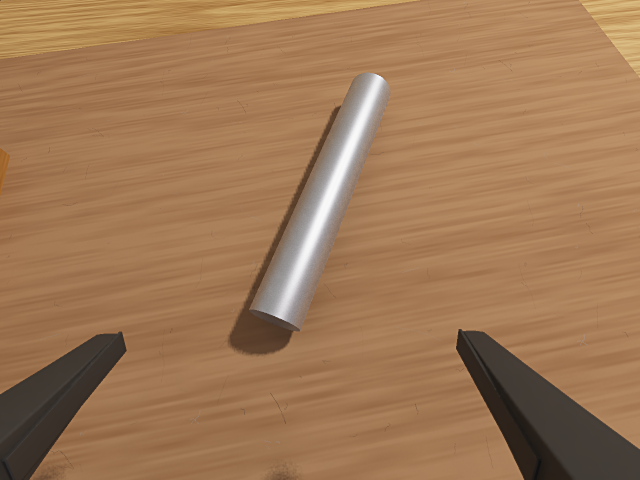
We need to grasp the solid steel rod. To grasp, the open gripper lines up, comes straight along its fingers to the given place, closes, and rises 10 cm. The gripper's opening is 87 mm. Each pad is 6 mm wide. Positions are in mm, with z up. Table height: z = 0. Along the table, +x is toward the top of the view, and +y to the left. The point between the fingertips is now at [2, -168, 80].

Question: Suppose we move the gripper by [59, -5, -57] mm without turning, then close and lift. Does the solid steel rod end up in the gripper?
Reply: No.

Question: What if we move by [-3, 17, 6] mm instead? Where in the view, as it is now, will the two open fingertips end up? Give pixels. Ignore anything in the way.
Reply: [42, 348] and [398, 346]

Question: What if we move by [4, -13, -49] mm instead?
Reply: [223, 348] and [446, 347]

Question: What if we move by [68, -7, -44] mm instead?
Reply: [225, 203] and [417, 200]

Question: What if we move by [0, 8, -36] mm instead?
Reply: [154, 357] and [399, 356]
